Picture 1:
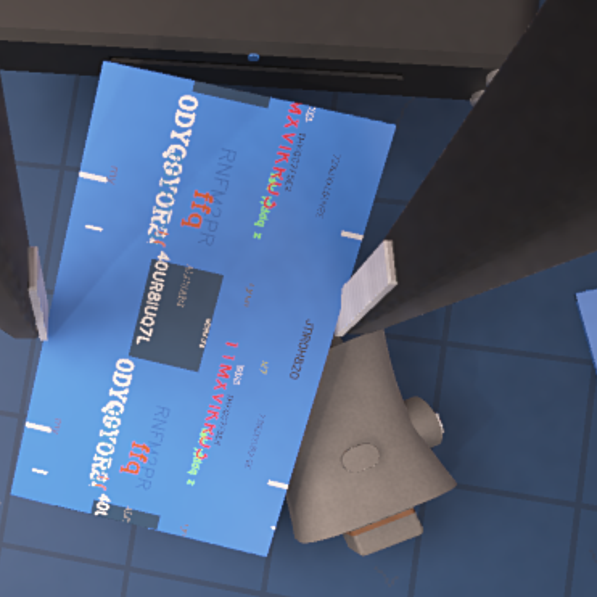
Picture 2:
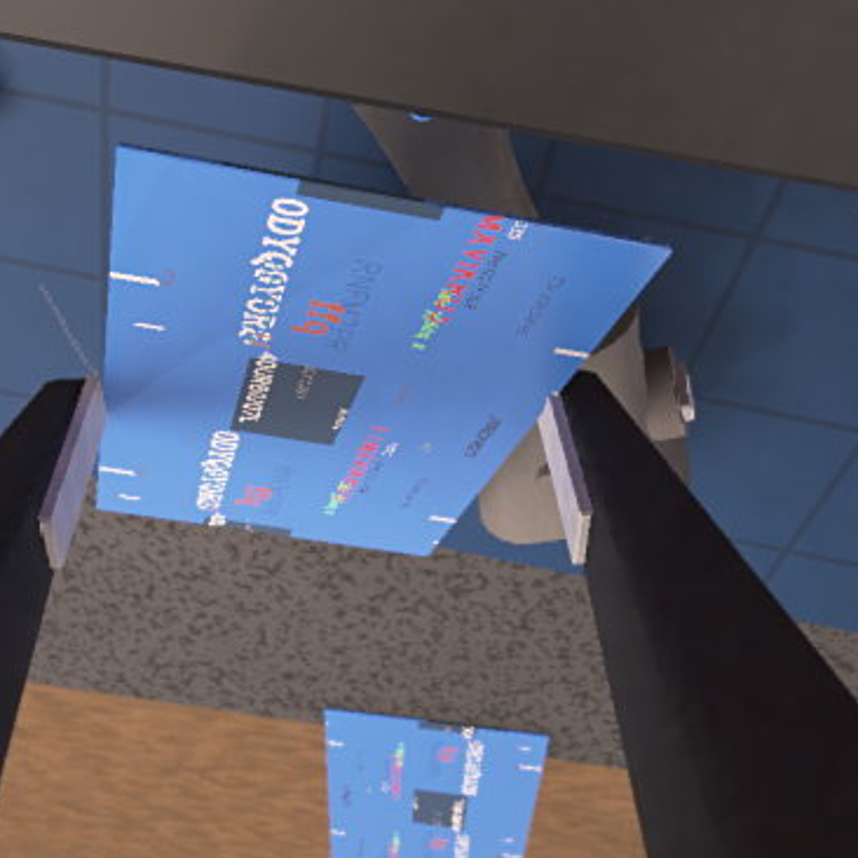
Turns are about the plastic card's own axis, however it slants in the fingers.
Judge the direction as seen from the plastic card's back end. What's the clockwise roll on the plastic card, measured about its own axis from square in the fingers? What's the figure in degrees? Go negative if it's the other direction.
-4
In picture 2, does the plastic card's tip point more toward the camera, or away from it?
Toward
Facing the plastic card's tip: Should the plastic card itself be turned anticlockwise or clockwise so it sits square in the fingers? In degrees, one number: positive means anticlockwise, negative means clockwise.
4
